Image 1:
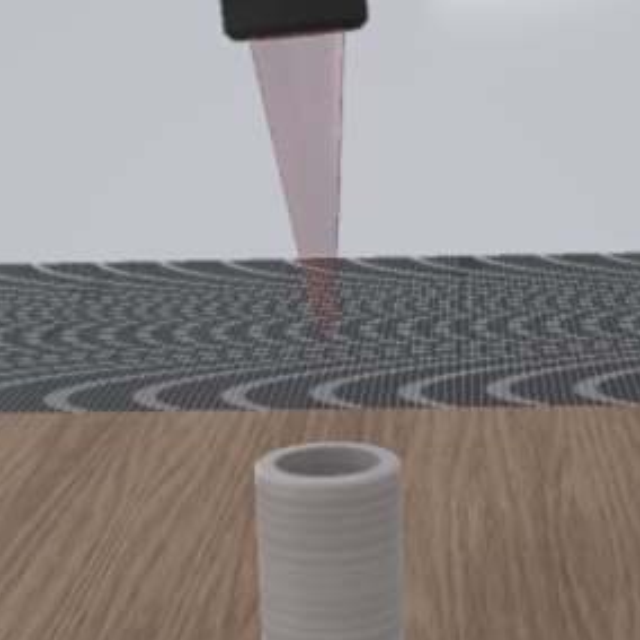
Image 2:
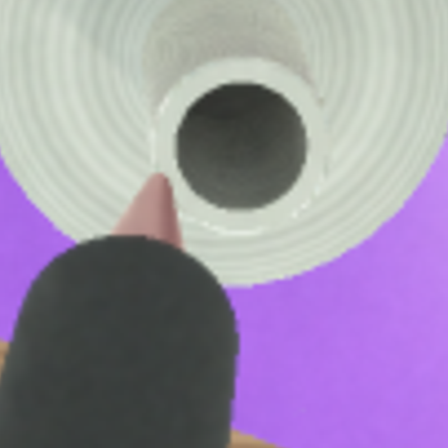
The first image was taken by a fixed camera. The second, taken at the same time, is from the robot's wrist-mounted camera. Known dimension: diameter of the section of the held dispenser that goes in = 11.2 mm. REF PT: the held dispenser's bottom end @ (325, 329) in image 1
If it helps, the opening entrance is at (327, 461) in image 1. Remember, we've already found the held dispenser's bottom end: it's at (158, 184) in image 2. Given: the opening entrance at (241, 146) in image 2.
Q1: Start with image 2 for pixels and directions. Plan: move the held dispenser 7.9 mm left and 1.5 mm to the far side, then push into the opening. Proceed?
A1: Not yet. That move goes the wrong way. Swing the held dispenser's rear end 6° right and 3° to the near side, pivoting on its leading end. Shift the held dispenser 7.9 mm right and 1.5 mm to the far side. Then guide it straight in.
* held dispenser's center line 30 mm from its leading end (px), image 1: (300, 70)
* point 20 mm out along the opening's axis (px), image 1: (321, 289)
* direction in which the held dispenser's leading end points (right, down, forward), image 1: [0.09, 0.98, 0.15]
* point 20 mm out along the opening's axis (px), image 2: (254, 207)
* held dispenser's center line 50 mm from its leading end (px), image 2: (110, 424)
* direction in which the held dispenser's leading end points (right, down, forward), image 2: [0.07, -0.20, 0.98]
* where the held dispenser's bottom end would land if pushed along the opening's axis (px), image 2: (154, 144)
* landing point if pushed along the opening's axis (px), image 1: (329, 442)

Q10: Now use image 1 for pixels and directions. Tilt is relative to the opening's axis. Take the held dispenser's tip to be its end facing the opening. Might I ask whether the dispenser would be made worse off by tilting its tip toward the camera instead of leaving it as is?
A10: Yes

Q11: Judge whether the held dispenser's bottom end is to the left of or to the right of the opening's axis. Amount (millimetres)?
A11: right, 0.3 mm

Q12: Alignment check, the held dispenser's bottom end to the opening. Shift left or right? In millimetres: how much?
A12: left, 0.3 mm
